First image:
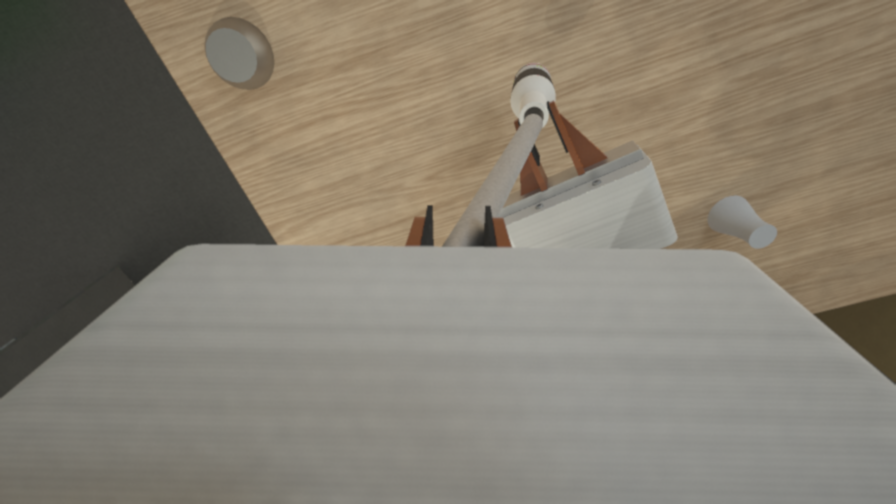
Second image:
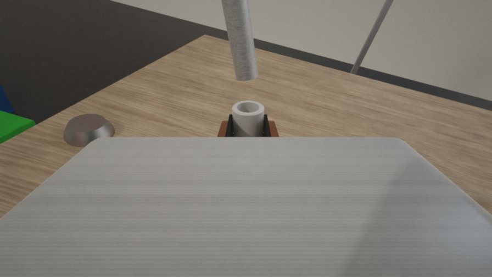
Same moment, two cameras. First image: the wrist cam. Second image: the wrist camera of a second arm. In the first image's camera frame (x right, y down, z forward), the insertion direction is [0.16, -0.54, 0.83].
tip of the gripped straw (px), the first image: (533, 124)
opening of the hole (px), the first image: (533, 117)
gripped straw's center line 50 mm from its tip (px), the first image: (513, 157)
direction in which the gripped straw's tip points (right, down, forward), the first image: [0.32, -0.54, 0.78]
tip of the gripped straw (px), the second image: (247, 77)
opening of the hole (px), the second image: (248, 107)
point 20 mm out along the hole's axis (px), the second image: (248, 65)
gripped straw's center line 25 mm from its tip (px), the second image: (236, 13)
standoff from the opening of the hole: 14.7 mm
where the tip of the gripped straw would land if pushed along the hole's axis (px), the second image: (247, 106)
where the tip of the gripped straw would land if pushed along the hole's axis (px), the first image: (532, 117)
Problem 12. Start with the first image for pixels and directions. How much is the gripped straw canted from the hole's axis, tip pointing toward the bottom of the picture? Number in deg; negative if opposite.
-1.7
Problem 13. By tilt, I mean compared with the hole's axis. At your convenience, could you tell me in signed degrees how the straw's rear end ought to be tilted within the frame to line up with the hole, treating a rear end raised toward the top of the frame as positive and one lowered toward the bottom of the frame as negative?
+1.7°
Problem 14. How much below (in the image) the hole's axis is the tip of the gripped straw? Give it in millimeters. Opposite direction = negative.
0.0
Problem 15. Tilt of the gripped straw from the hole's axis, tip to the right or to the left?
right
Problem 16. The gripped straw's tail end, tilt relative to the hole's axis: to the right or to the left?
left
